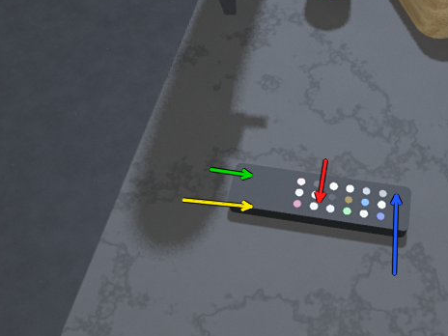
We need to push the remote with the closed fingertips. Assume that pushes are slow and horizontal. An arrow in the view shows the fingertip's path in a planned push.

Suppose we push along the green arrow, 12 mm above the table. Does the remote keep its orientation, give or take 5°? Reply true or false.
true
